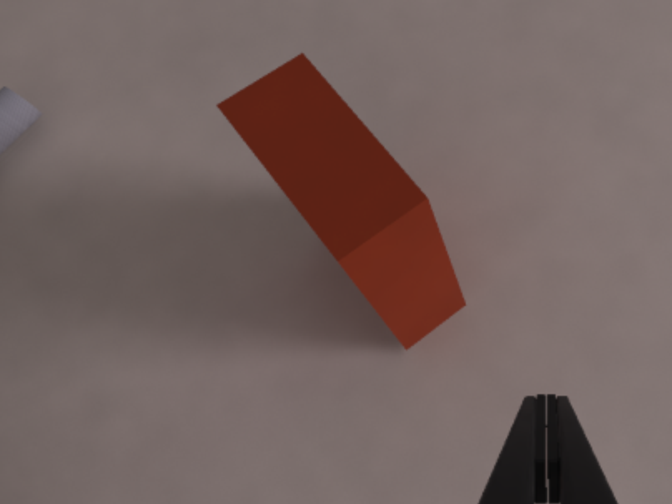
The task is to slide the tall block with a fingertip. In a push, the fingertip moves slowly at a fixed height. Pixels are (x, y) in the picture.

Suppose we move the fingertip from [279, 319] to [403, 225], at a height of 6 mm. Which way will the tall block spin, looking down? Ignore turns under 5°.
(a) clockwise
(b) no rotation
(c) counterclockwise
a
